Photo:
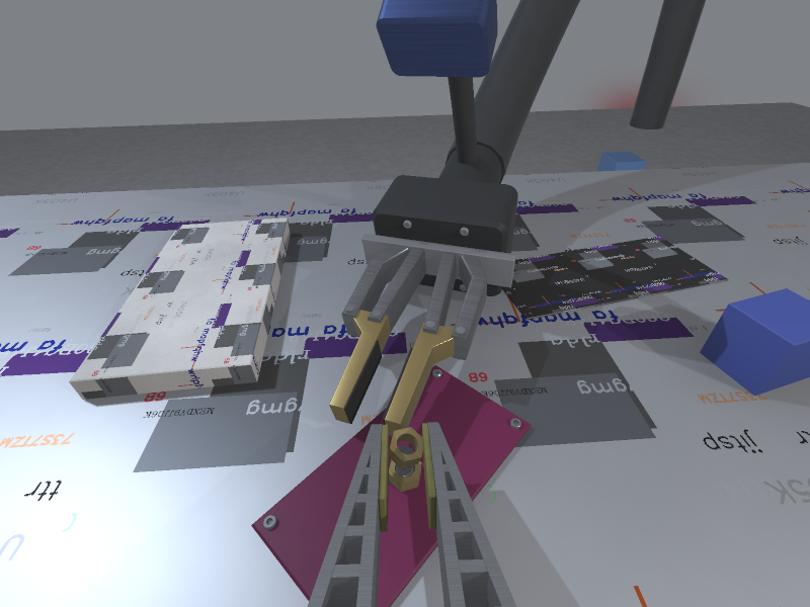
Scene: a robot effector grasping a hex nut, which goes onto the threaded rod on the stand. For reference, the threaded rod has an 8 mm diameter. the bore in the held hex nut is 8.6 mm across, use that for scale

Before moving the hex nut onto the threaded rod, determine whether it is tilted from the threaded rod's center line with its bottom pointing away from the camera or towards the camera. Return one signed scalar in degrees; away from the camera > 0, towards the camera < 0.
9
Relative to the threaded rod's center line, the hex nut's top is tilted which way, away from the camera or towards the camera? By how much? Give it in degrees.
9 degrees towards
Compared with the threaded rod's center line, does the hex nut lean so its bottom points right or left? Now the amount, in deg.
11 degrees left
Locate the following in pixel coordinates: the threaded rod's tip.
[404, 453]
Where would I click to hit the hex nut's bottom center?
[404, 451]
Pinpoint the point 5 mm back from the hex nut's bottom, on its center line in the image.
[406, 445]
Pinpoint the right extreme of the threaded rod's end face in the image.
[413, 453]
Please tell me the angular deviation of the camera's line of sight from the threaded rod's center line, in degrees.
32
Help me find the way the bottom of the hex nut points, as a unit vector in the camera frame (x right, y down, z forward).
[-0.18, 0.68, 0.71]
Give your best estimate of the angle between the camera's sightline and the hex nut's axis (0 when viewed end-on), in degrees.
26
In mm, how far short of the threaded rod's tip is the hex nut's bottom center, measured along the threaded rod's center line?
1.8 mm
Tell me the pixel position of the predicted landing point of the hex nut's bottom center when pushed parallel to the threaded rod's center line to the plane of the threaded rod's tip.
[404, 453]
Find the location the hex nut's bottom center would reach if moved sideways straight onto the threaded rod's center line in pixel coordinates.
[404, 451]
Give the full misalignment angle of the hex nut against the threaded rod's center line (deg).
14
